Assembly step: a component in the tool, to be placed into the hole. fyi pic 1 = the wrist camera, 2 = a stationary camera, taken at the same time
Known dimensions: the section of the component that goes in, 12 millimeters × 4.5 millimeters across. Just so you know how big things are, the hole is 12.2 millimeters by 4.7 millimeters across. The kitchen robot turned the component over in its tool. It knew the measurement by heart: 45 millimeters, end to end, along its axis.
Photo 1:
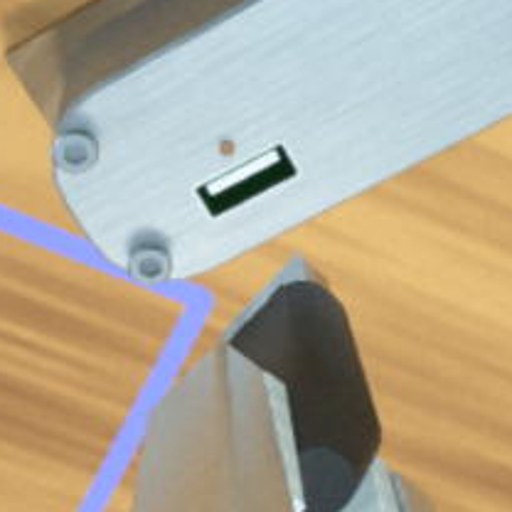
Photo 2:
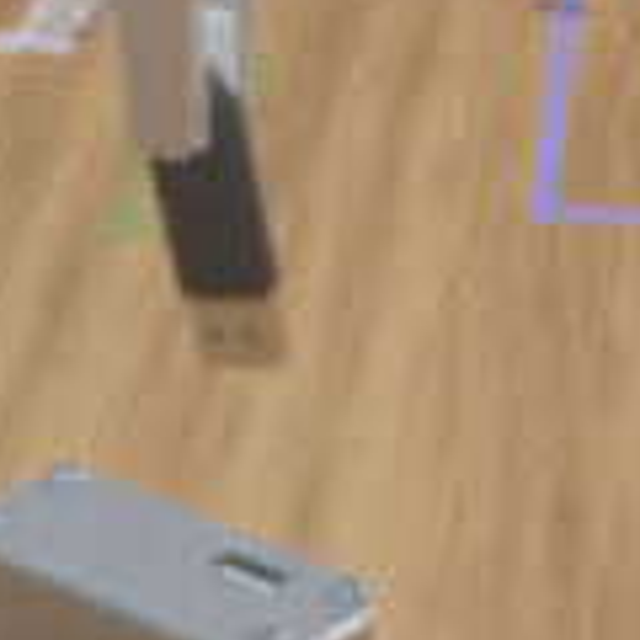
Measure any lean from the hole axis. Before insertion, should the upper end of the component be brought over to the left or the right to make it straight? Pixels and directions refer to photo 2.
right
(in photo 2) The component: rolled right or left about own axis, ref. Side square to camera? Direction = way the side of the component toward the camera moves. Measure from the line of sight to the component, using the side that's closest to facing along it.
Left
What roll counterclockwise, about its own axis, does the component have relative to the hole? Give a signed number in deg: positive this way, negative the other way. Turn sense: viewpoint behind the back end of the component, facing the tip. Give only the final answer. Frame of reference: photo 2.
+19
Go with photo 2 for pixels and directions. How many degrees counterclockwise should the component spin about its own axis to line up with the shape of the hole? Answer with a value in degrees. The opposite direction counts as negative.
-19
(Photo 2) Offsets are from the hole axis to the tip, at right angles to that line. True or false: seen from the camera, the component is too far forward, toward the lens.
False
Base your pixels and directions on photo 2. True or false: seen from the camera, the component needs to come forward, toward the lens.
True
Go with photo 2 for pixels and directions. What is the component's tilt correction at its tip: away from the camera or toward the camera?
The tip needs 6° toward the camera.
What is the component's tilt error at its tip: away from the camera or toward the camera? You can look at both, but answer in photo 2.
The tip is off by 6° away from the camera.
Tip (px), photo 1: [273, 308]
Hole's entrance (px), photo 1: [246, 181]
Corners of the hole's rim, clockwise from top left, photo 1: [194, 188], [281, 142], [298, 173], [212, 218]
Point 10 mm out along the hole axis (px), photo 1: [251, 214]
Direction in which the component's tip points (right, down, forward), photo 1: [0.01, -0.29, 0.96]
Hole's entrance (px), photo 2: [250, 570]
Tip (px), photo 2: [246, 361]
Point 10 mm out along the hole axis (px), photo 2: [248, 508]
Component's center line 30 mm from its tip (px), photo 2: [203, 171]
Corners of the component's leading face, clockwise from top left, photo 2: [213, 350], [292, 354], [280, 372], [200, 367]
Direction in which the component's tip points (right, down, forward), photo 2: [0.14, 0.82, 0.55]
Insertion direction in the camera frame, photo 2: [-0.02, 0.89, 0.45]
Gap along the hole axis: 32 mm
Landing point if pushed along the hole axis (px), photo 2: [251, 567]
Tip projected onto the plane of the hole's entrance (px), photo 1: [252, 184]
